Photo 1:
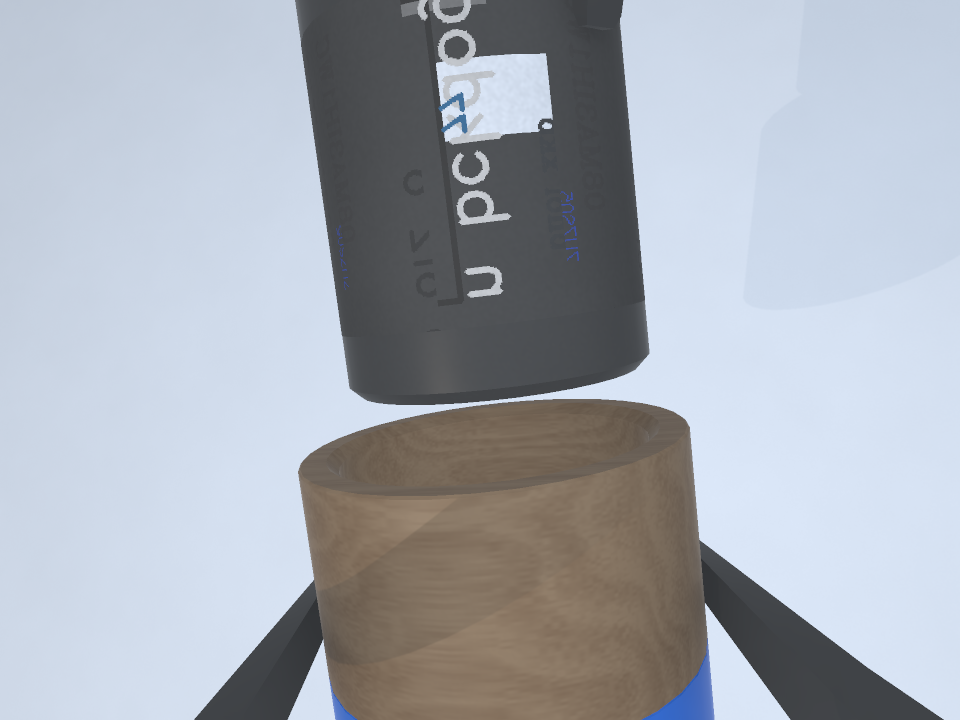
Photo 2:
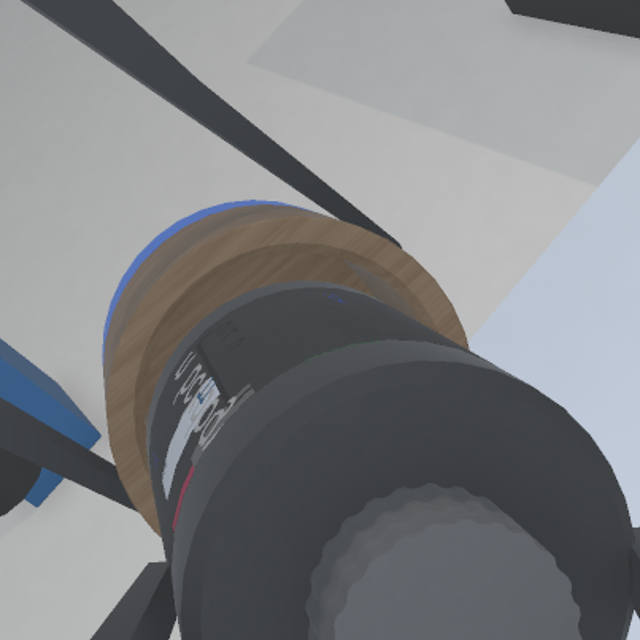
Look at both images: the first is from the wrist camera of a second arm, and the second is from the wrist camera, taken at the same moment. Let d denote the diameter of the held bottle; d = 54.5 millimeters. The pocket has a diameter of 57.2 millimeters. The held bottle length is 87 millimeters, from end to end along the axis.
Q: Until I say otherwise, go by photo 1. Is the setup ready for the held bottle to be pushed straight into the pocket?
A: No. Move the held bottle 2.7 mm left. Then push it straight in.
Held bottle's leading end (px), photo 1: [498, 376]
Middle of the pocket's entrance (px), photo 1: [491, 436]
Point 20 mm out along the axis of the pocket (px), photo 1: [478, 330]
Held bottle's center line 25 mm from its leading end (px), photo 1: [483, 240]
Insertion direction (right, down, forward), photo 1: [0.12, 0.99, 0.11]
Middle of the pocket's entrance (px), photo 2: [297, 403]
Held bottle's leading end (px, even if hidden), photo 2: [299, 429]
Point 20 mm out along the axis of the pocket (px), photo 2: [319, 430]
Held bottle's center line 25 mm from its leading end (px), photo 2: [328, 470]
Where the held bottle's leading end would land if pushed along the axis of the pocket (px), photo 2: [288, 414]
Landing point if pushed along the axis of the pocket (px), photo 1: [505, 434]
